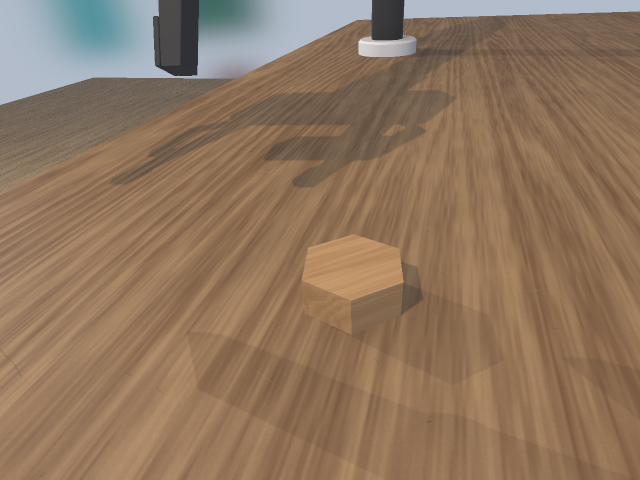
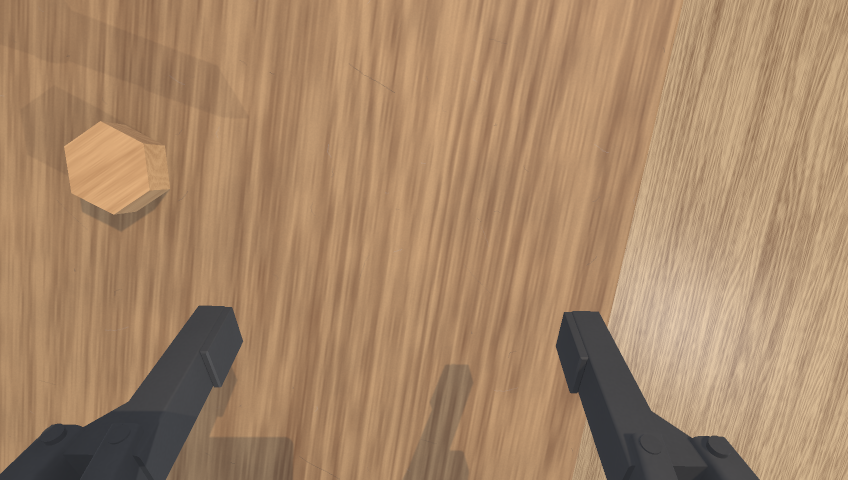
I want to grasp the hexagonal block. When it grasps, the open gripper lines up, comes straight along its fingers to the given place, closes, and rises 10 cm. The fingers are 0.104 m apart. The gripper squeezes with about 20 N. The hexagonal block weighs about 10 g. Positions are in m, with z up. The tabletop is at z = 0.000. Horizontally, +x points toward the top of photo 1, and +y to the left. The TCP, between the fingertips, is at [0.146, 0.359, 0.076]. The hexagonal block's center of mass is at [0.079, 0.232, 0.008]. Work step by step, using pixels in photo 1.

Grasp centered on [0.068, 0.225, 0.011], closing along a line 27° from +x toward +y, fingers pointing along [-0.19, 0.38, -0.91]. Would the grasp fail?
Open fingertips: [311, 226] and [487, 405]
Their height above the table: 0.011 m
Way in: clear.
The fingers overlap it by 0.008 m from their tips.
Width at the pads: 0.035 m
Once gripped, the pads press on it head-on.
Weight: about 10 g
Center of mass: [352, 280]
The pads can hold that.
Answer: No
